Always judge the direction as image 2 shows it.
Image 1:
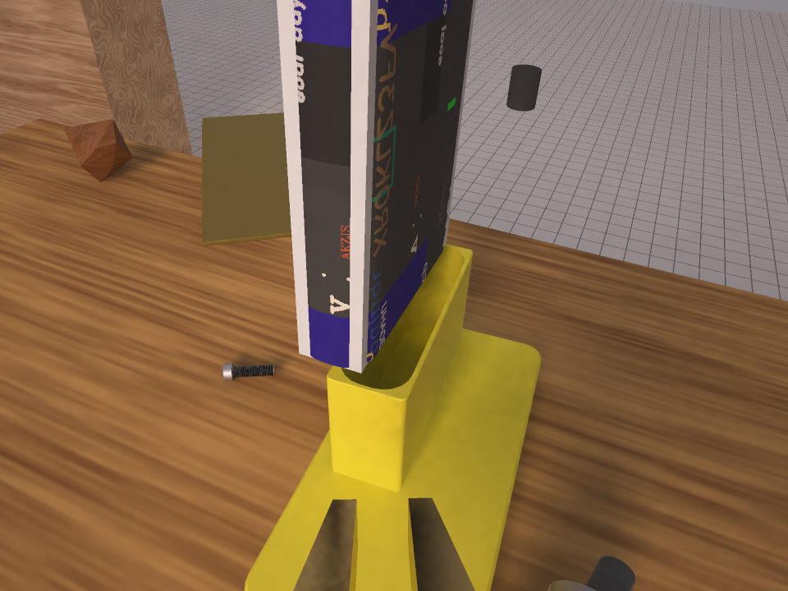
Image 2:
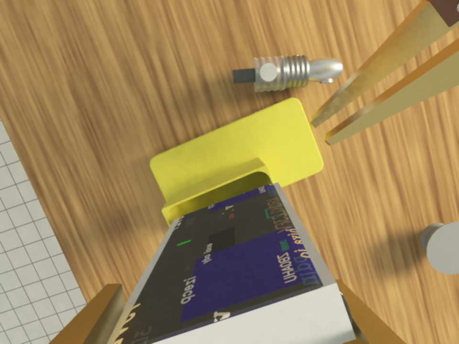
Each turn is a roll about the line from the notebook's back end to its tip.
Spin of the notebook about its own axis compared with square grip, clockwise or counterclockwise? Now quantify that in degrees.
counterclockwise, 21 deg

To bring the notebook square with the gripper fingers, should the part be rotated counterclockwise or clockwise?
clockwise
